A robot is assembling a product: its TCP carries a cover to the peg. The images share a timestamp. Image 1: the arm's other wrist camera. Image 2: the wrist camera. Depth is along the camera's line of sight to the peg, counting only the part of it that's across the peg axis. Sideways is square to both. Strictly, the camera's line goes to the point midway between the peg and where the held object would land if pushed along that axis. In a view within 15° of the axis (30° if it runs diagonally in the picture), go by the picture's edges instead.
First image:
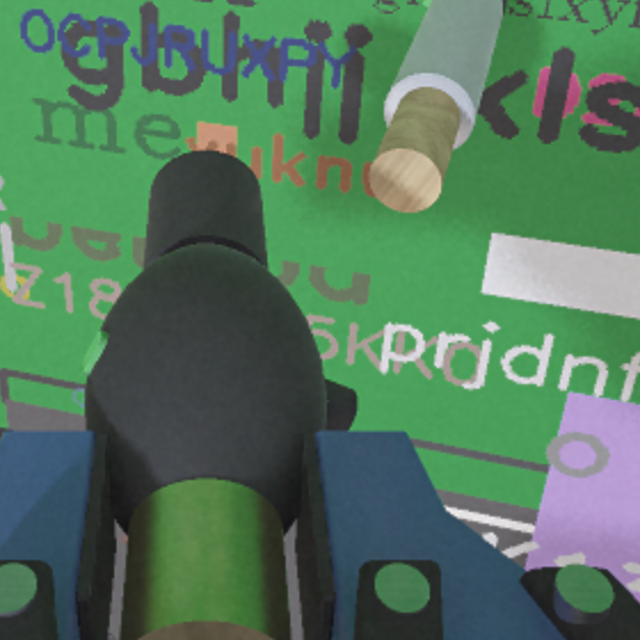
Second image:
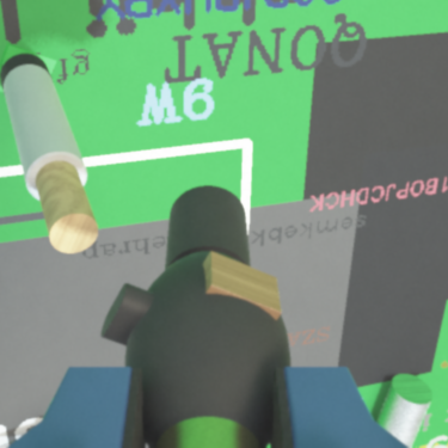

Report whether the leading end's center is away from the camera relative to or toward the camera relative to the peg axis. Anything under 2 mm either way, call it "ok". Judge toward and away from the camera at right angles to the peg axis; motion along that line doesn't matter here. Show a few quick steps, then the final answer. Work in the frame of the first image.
The first image: leading end at (205, 197), peg at (404, 180)
The second image: leading end at (207, 217), peg at (74, 233)
Let g be the gap along the axis, d the offset away from the first image's camera, and s the offset to the right in the first image
s ≈ -25.3 mm
In the first image it looks 12.7 mm out along the axis: 0.5 g + 0.85 d + 0.14 s = 12.7
In the second image it looks 5.8 mm out along the axis: 0.61 g - 0.69 d - 0.39 s = 5.8
Solving: g = 9.0 mm, d = 13.8 mm
So: away
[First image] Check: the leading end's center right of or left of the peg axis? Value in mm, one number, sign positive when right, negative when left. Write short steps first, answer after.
Leading end at (205, 197), peg at (404, 180)
Gap along the axis ≈ 8.9 mm
Pushed straight on, it lands at (224, 170)
Its miss has a component of 163.9 px left
Scale that way ≈ 6.48 px/mm
Offset = 163.9 / 6.48 = 25.3 mm
So: -25.3
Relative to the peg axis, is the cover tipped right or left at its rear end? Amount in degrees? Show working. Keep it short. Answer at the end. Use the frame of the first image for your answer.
Leading end at (205, 197)
50 mm back along its center line: (205, 450)
If it were straight, that would be at (52, 416)
The difference has a component of 151.4 px right
At about 9.15 px/mm, that's 151.4 / 9.15 = 16.5 mm
Its rear end leans asin(16.5 / 50) = 19° that way, so its leading end points left
So: 19° right
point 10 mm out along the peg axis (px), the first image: (392, 214)
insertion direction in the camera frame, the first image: [0.34, -0.41, 0.84]
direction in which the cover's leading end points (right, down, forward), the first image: [0.00, -0.48, 0.88]
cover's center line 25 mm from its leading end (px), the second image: (207, 291)
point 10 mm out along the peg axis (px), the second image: (82, 261)
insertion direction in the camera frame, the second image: [-0.34, -0.48, 0.81]
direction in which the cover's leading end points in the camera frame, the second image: [0.00, -0.48, 0.88]
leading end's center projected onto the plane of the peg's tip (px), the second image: (194, 195)
